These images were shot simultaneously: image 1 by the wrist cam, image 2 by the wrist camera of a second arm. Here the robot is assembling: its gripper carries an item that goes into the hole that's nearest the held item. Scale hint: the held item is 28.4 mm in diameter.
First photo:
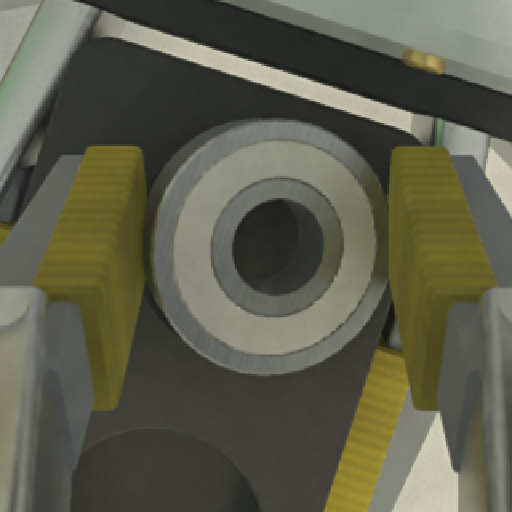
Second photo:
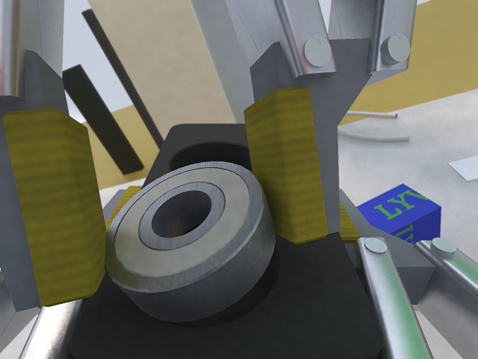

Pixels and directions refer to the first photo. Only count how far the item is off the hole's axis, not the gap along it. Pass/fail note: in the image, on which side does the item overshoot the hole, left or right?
Right
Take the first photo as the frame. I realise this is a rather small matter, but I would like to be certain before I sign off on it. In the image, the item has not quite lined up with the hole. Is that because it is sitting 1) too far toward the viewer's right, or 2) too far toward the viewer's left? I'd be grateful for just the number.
1
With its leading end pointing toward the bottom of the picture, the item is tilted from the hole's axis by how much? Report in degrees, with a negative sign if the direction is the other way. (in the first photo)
0.1
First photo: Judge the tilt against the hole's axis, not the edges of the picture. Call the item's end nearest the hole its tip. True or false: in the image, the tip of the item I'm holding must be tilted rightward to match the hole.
True
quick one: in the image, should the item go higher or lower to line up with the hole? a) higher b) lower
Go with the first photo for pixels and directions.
b
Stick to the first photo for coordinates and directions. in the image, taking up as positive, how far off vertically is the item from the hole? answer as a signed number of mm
+2.0 mm
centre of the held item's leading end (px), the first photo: (256, 235)
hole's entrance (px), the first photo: (248, 244)
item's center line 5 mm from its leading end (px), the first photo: (268, 242)
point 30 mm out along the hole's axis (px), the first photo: (237, 300)
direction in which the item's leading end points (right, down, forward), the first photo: [-0.30, 0.00, 0.95]
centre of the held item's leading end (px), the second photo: (200, 244)
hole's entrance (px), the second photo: (205, 256)
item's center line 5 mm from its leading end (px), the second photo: (189, 226)
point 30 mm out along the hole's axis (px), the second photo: (194, 111)
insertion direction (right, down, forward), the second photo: [-0.01, 0.85, 0.53]
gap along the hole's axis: 5.5 mm
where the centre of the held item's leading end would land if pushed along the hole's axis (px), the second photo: (202, 265)
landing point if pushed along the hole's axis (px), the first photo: (257, 228)
